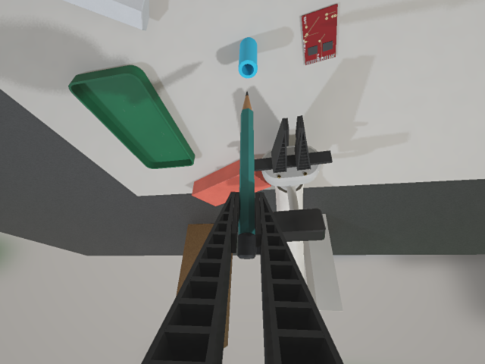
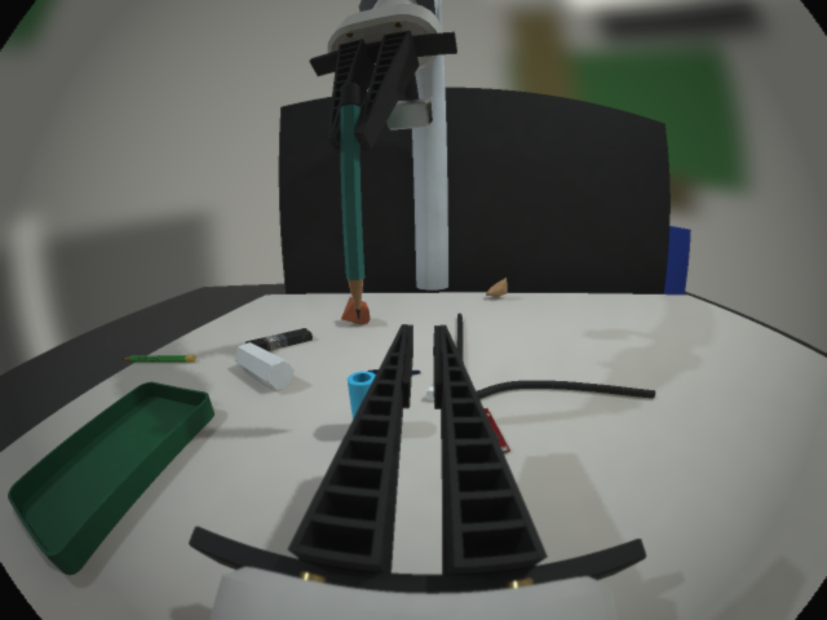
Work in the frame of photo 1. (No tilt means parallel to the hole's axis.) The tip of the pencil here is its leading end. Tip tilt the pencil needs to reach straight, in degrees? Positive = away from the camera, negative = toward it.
+4°
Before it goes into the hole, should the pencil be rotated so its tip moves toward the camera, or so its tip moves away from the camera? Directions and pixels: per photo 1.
It should be rotated so its tip moves away from the camera.
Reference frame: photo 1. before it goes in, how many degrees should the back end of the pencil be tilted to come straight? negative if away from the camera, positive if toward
+4°
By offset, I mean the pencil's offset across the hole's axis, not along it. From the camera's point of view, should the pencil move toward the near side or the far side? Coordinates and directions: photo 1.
Toward the far side.
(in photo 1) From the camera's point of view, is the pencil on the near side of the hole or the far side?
The near side.
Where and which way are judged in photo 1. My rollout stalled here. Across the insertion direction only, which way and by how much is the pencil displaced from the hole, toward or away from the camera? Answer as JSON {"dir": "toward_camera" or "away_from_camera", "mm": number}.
{"dir": "toward_camera", "mm": 3.3}
